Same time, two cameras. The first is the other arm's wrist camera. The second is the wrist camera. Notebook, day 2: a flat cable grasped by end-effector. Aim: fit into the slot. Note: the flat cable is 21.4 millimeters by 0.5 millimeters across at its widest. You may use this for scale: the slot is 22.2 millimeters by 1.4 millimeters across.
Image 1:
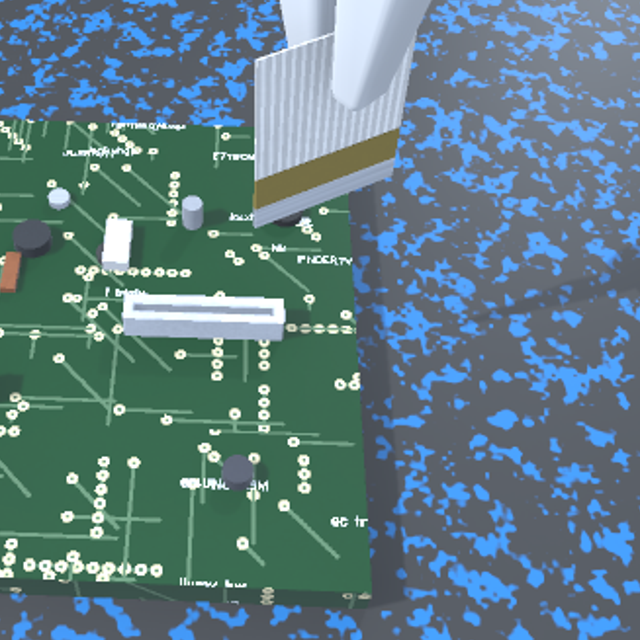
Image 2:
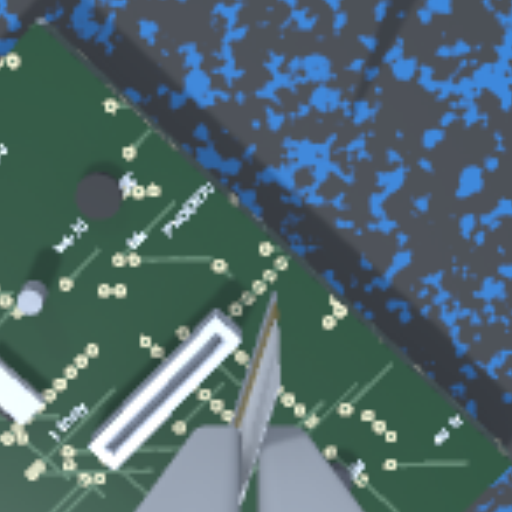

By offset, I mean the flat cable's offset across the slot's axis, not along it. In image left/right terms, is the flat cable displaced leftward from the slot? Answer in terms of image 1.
No
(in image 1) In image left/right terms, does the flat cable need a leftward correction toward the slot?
Yes
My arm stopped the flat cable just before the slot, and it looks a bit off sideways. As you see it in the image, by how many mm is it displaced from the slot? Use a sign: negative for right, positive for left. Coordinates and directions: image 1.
-16.6 mm
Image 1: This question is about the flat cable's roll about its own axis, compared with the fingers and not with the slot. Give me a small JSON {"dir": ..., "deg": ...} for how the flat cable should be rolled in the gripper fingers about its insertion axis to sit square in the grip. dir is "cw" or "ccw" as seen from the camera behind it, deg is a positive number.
{"dir": "ccw", "deg": 16.9}
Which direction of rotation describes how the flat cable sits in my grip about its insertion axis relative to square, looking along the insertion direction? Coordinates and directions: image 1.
Clockwise
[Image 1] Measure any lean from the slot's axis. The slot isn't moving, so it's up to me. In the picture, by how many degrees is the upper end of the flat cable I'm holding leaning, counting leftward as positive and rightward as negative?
1.8°
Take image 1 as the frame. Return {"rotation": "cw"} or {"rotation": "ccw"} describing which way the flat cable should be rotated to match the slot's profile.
{"rotation": "cw"}
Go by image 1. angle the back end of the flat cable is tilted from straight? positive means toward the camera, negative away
+2.4°
